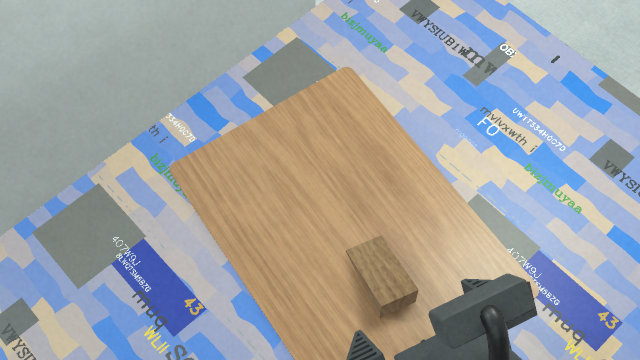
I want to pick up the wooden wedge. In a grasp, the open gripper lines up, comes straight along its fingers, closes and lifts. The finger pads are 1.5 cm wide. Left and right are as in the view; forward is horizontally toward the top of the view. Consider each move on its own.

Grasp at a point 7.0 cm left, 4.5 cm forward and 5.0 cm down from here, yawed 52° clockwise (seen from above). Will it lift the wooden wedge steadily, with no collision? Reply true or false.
false

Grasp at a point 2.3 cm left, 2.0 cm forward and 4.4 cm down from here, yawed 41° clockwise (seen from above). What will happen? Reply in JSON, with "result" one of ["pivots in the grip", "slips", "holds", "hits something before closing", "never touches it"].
{"result": "slips"}

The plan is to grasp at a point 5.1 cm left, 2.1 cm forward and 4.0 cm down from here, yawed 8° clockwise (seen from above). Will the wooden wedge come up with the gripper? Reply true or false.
false

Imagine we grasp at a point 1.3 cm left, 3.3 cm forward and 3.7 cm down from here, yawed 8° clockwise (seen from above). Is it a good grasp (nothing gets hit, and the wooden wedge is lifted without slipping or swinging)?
Yes

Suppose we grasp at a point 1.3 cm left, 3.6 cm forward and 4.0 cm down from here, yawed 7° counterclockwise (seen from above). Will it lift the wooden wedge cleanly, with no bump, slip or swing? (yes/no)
yes

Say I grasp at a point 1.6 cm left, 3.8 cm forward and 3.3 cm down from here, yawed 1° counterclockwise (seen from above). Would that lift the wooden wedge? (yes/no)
yes

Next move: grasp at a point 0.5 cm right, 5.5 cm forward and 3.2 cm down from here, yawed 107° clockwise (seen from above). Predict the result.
It slips out of the fingers as they lift.

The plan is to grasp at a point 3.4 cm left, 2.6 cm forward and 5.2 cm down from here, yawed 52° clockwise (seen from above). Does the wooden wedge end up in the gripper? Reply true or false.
false
